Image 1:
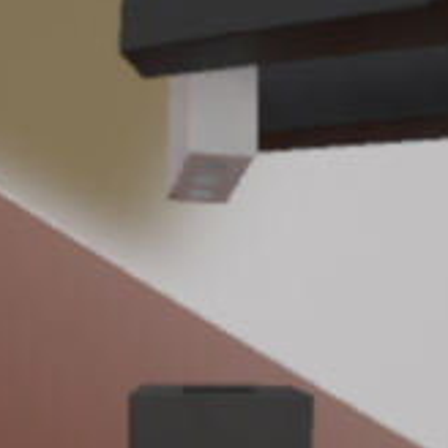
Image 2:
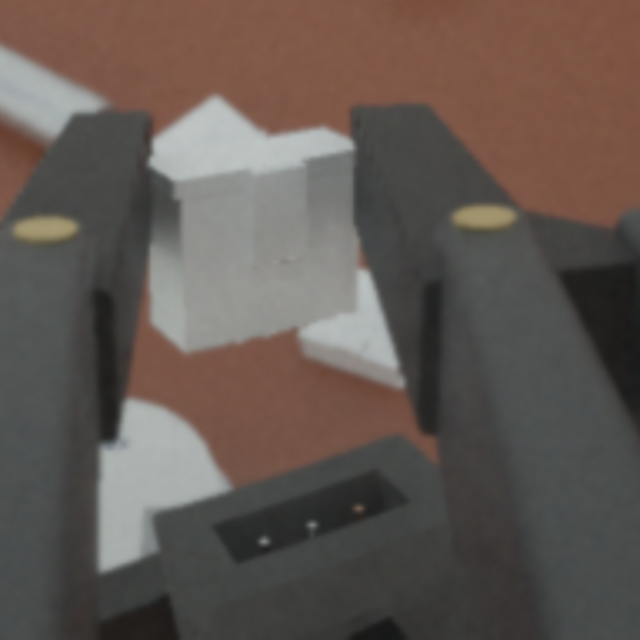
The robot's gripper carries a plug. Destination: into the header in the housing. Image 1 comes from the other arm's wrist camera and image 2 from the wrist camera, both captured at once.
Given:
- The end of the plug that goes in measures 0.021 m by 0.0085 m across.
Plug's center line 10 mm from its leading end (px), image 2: (255, 237)
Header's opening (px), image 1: (218, 389)
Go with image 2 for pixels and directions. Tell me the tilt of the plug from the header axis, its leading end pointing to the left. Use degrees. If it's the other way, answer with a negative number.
8.4
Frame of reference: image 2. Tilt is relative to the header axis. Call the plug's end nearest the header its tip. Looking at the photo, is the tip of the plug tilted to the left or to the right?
To the left.
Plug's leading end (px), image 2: (256, 320)
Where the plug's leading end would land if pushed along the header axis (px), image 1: (206, 390)
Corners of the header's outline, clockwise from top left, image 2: (210, 524), (377, 467), (411, 502), (236, 564)
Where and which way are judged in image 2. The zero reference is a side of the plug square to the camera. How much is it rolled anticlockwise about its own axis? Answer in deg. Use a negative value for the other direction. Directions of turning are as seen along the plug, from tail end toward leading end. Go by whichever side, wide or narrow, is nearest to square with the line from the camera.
28.1
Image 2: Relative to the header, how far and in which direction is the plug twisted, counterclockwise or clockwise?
It's twisted 8.2° counterclockwise.
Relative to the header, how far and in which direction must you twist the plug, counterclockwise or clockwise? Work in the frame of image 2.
Twist it 8.2° clockwise.
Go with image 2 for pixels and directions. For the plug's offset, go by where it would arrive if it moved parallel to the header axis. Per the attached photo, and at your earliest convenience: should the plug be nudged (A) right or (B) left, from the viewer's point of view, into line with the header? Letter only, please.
A
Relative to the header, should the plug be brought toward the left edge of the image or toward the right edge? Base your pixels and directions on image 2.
It should be brought toward the right edge.
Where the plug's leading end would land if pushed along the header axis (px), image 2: (291, 513)
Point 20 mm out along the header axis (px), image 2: (285, 376)
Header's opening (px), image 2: (310, 515)
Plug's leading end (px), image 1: (208, 180)
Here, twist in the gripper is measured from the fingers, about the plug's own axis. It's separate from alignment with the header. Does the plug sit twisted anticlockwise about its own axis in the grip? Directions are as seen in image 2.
Yes
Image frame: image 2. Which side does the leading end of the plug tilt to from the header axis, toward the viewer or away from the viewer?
Toward
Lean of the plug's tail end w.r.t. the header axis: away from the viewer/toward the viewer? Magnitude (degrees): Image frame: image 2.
2.1° away
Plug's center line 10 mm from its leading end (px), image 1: (209, 109)
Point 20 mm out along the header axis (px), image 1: (220, 237)
